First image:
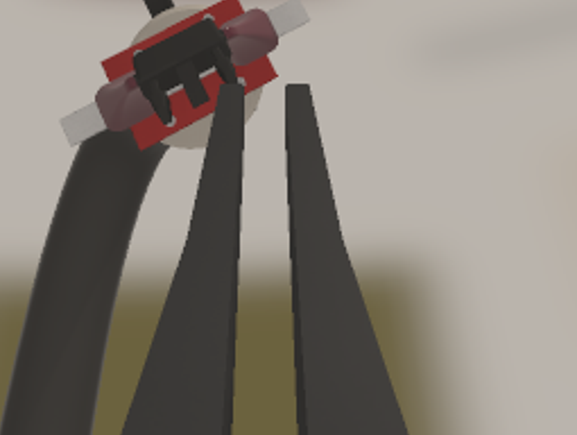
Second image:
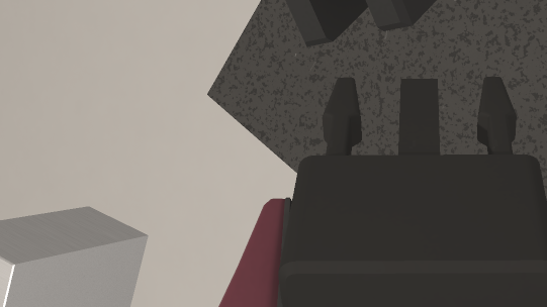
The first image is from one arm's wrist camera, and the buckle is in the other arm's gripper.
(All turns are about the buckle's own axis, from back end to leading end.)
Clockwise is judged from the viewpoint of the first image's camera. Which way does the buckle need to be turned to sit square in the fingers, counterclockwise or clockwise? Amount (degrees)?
0°
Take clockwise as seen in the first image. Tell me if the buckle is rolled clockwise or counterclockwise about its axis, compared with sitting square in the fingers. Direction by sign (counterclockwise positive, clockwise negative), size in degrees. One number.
0
